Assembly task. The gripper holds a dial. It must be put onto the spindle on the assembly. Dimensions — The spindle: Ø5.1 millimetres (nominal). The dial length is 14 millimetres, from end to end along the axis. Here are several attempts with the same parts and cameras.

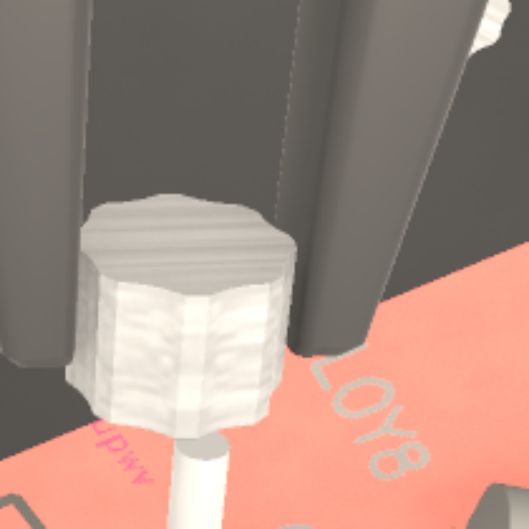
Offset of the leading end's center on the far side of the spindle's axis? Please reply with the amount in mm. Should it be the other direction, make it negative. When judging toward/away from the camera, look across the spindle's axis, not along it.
1.3
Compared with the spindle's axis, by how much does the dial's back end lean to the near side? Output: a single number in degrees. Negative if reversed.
-0.4
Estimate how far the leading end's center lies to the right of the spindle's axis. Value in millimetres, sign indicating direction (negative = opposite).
-3.3
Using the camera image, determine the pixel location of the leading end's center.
[172, 378]

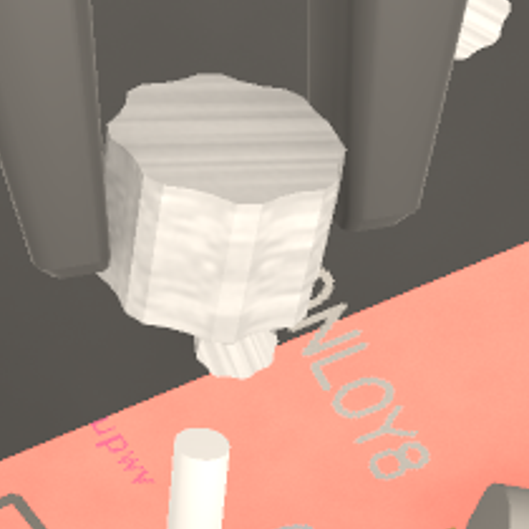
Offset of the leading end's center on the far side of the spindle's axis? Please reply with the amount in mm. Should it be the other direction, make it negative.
0.9
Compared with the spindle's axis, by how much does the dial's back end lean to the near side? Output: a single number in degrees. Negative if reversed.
9.4
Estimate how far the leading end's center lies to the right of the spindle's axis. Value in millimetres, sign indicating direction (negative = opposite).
-1.2
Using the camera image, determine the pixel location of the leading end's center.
[204, 270]

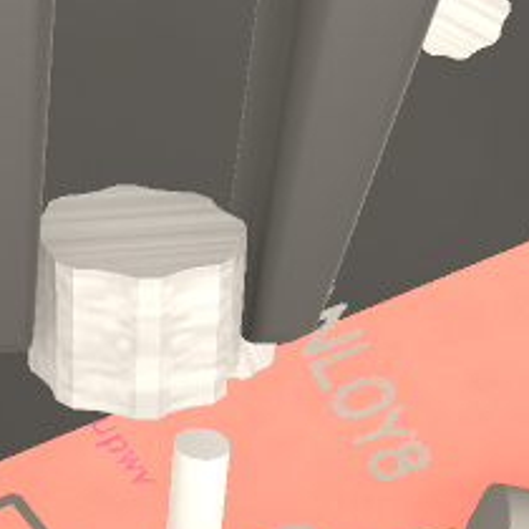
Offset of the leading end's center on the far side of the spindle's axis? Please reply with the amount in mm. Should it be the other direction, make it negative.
4.1
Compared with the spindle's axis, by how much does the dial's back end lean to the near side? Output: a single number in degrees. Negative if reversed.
-1.1
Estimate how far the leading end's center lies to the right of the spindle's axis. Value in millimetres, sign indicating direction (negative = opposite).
-7.0
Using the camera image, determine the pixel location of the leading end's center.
[133, 364]

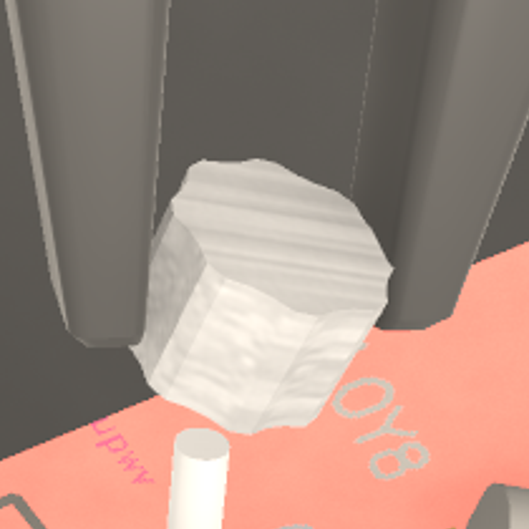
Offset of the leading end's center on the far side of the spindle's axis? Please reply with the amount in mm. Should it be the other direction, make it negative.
-1.0
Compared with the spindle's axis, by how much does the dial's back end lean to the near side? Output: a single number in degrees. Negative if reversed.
9.6
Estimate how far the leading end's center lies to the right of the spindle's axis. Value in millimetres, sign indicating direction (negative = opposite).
1.0
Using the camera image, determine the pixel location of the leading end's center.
[222, 351]

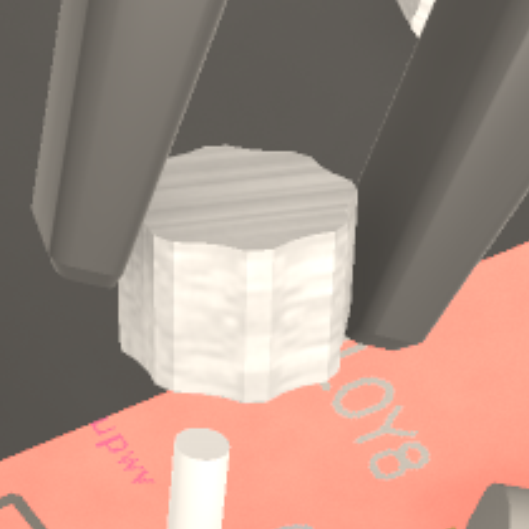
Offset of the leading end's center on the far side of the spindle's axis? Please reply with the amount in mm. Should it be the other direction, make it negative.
-1.9
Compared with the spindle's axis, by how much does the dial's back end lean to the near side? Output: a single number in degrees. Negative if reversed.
1.7
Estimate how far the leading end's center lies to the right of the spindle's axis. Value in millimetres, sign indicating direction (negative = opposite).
1.8
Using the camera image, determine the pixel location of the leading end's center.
[233, 339]

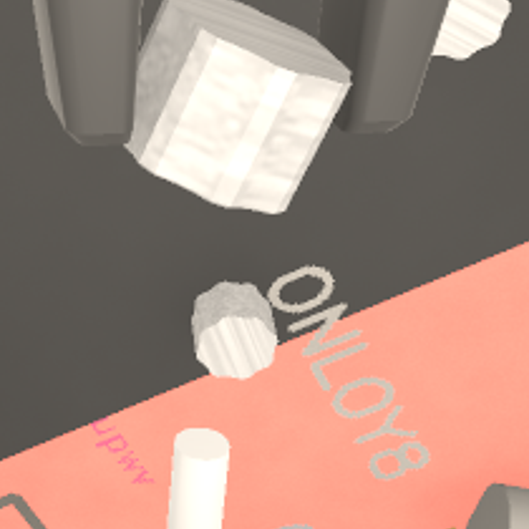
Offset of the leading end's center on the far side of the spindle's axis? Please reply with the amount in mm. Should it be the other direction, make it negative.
17.8
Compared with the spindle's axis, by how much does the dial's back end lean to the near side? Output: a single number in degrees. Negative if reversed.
-4.2
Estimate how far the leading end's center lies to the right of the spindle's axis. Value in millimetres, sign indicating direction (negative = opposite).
-2.7
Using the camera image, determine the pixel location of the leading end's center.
[198, 162]

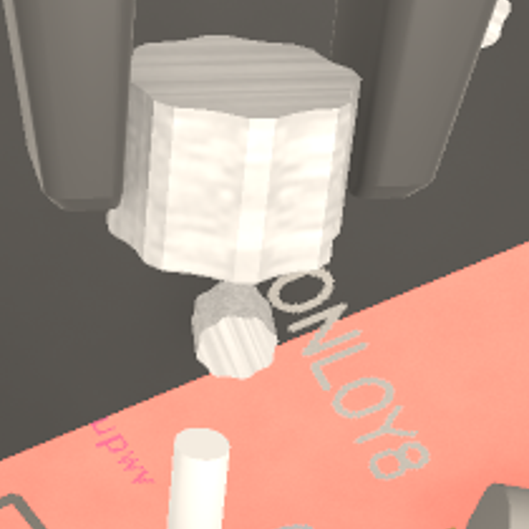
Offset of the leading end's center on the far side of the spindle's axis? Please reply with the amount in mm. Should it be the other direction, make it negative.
0.0
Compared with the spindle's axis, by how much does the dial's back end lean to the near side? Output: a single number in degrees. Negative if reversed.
0.0
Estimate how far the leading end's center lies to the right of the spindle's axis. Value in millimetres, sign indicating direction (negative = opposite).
0.0
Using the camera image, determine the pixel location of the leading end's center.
[222, 230]

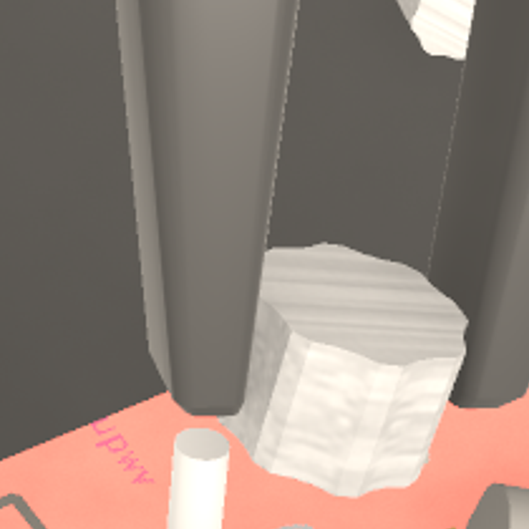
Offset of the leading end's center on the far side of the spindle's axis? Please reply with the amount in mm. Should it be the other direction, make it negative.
3.2
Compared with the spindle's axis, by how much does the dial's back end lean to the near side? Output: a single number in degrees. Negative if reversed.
0.6
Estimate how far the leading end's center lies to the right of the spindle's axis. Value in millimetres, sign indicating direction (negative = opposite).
10.4
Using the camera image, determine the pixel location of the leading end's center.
[318, 428]
